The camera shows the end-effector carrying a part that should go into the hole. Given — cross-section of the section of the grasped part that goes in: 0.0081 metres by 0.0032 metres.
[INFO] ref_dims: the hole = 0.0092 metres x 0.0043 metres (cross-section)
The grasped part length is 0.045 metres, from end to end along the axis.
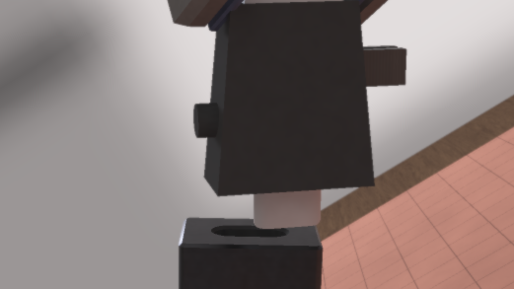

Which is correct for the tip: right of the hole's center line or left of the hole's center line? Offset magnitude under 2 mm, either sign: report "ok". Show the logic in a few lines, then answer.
Tip at (287, 223), hole at (250, 231)
Gap along the axis ≈ 3.1 mm
Pushed straight in, it lands at (286, 249)
Its miss has a component of 36.5 px right
Scale that way ≈ 8.1 px/mm
Offset = 36.5 / 8.1 = 4.5 mm
Answer: Right

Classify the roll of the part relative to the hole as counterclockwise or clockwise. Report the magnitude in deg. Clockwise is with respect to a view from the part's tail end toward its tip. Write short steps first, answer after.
Across its tip, its midline runs from (255, 226) to (317, 221)
Matched to the hole, that would run from (255, 224) to (319, 223)
So it's rolled about 12° counterclockwise
Answer: 12° counterclockwise

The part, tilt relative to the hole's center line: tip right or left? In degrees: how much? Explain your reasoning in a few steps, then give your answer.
Tip at (287, 223)
20 mm back along its center line: (287, 54)
If it were straight, that would be at (292, 54)
The difference has a component of 5.7 px left
At about 8.84 px/mm, that's 5.7 / 8.84 = 0.6 mm
Its tail end leans asin(0.6 / 20) = 2° that way, so its tip points right
Answer: 2° right

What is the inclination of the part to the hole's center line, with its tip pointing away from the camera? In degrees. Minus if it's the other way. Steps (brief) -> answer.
Tip at (287, 223)
20 mm back along its center line: (287, 54)
If it were straight, that would be at (292, 54)
The difference has a component of 0.4 px toward the camera
At about 0.81 px/mm, that's 0.4 / 0.81 = 0.5 mm
Its tail end leans asin(0.5 / 20) = 1° that way, so its tip points away from the camera
Answer: +1

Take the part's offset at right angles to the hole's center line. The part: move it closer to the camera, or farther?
Farther

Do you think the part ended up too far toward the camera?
Yes

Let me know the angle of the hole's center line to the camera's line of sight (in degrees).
74

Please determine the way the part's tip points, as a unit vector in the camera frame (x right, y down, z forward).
[0.02, 0.97, 0.26]

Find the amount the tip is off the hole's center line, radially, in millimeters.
8.5
